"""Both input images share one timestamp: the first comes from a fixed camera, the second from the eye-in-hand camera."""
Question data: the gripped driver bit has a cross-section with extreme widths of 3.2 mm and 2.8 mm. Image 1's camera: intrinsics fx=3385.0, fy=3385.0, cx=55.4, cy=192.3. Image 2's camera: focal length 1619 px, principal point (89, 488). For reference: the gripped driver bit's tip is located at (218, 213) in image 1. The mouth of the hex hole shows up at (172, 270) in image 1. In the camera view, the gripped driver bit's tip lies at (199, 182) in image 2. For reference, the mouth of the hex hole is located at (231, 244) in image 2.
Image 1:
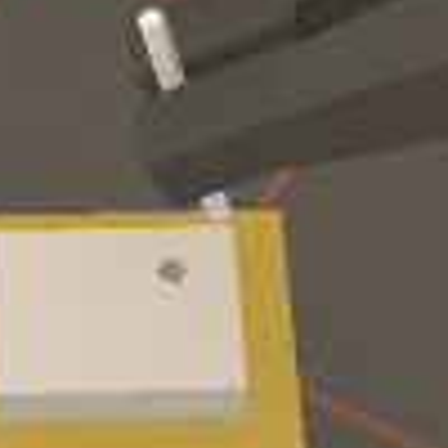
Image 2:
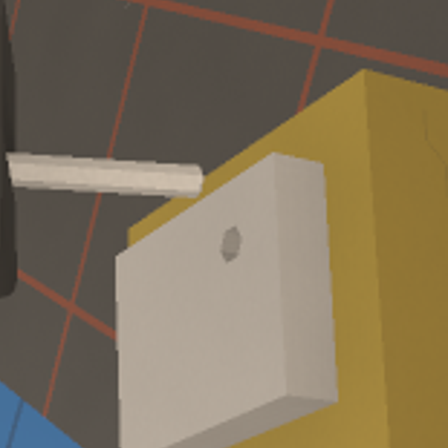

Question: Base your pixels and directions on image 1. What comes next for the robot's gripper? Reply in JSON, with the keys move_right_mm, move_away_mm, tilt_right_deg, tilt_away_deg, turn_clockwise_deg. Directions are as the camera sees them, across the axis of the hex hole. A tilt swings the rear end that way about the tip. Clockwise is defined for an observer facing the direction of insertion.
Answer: {"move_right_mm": -5.4, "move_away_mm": -4.0, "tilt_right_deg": 14, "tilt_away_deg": 3, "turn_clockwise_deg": 0}
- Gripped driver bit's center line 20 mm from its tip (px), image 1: (186, 122)
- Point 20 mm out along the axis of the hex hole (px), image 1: (178, 175)
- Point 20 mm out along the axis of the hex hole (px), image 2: (62, 212)
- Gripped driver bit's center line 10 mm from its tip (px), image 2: (102, 175)
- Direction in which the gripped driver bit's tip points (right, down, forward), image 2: [0.97, 0.01, 0.25]
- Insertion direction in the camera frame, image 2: [0.88, 0.09, 0.47]
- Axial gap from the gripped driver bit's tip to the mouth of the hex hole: 7.5 mm
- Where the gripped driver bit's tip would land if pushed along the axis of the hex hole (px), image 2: (261, 194)
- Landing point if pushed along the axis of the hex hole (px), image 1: (215, 248)
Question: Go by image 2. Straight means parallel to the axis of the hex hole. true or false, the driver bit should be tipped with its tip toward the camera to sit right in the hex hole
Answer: false
